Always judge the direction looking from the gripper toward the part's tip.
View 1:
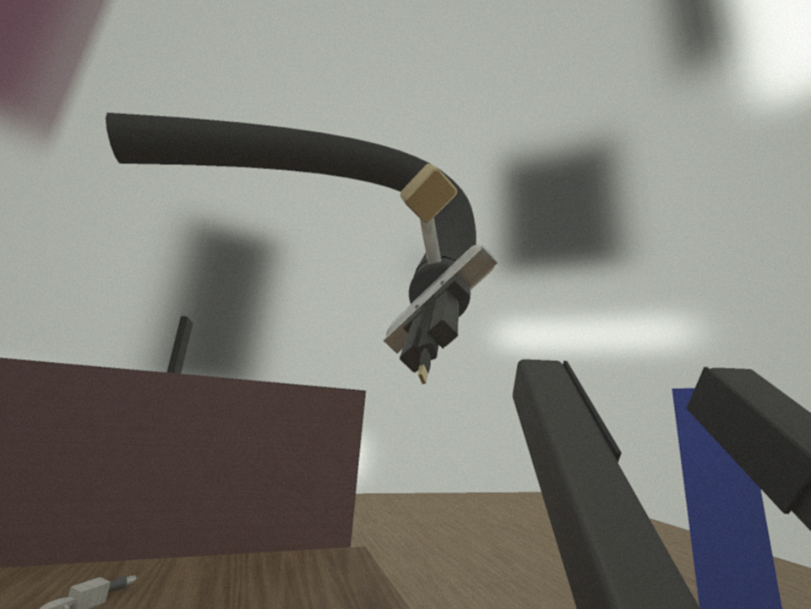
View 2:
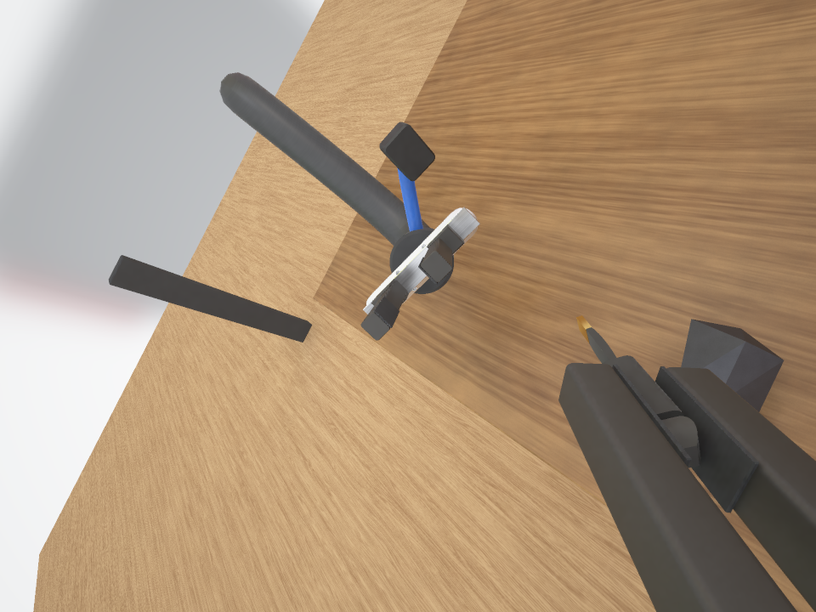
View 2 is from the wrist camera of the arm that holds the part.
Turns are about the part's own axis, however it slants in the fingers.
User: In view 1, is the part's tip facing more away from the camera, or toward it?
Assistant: toward
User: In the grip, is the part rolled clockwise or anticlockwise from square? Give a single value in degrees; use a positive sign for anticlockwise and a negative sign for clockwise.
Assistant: +23
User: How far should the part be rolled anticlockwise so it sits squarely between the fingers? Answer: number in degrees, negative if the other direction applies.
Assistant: -23
